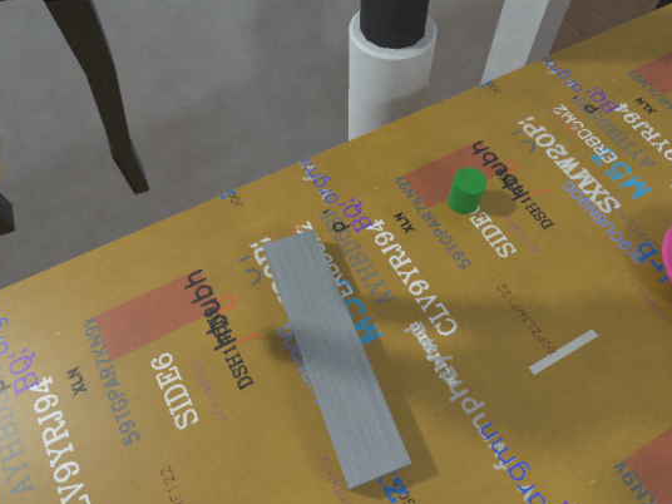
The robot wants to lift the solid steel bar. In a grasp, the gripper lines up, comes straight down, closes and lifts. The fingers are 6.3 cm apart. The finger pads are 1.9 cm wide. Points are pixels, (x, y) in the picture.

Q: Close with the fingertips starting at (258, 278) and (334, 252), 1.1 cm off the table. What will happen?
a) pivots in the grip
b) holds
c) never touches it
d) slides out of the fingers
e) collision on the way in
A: a
